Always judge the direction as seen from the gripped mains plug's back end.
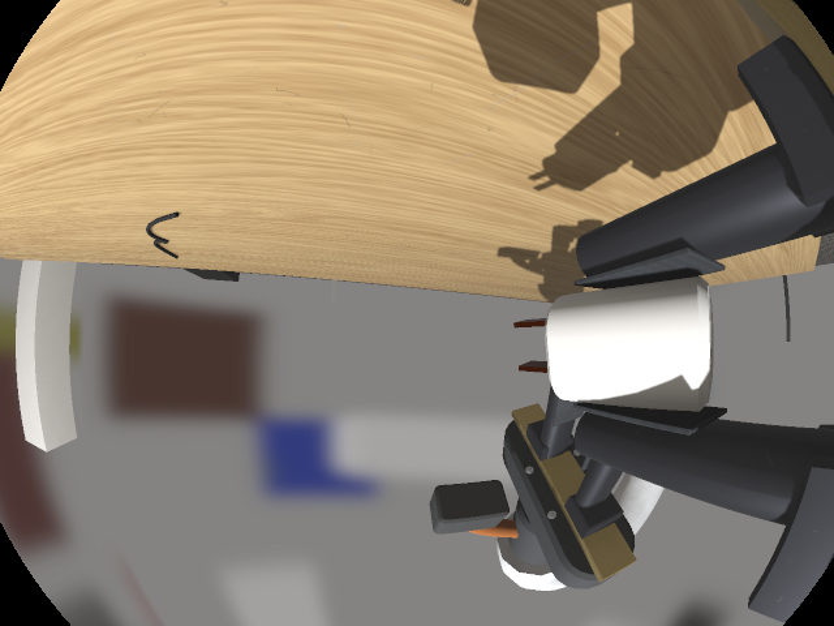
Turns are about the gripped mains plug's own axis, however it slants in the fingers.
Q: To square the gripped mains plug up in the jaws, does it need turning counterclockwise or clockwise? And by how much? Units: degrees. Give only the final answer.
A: 12° clockwise
